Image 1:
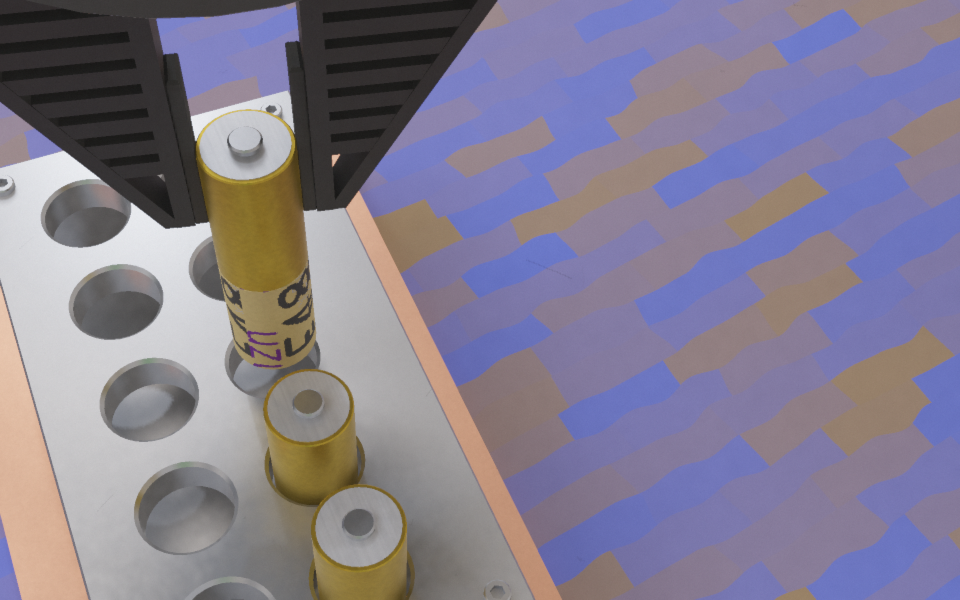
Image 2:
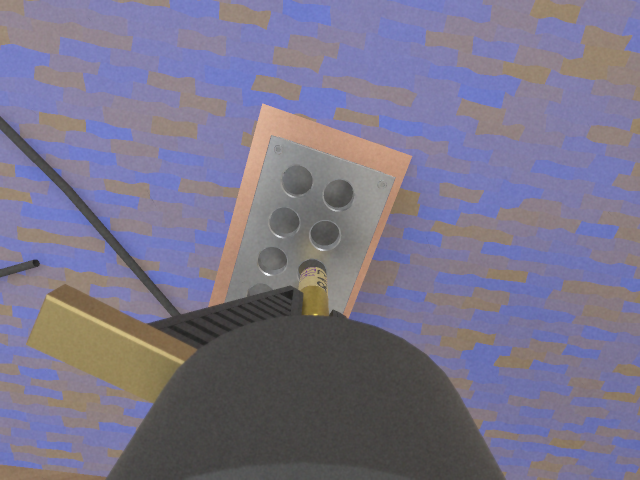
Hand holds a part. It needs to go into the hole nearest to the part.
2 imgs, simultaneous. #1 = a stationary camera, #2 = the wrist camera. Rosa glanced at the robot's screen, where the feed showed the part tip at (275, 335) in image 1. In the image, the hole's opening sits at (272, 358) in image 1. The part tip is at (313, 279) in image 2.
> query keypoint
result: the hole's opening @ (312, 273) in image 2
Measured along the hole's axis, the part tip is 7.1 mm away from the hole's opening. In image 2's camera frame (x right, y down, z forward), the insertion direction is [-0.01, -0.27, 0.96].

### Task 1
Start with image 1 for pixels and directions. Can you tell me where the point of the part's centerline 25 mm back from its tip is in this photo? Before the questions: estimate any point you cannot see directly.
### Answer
(261, 249)
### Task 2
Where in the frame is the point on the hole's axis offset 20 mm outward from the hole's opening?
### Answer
(262, 293)
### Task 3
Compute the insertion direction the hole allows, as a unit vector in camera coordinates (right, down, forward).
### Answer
[-0.05, 0.58, 0.82]
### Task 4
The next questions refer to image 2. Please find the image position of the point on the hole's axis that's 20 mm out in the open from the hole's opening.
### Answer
(311, 288)
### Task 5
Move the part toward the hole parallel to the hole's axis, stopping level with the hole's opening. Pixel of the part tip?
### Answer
(313, 274)
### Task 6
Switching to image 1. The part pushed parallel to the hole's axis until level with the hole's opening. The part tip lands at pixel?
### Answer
(278, 357)
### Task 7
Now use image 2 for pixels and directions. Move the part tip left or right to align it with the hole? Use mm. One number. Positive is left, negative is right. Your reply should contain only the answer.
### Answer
0.9
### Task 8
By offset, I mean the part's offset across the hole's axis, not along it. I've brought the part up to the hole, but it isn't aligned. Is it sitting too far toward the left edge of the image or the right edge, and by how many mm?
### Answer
The right edge, 0.9 mm
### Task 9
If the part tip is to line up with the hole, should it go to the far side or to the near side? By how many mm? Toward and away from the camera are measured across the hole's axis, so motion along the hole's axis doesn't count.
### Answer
0.5 mm to the near side
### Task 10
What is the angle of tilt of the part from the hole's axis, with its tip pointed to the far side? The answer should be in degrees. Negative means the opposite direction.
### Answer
-1
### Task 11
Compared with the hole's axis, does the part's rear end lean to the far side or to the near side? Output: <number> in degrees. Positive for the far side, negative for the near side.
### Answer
1
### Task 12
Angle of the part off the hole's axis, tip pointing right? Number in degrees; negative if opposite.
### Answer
1
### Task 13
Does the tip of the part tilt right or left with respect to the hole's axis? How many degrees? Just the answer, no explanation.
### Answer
1 deg right
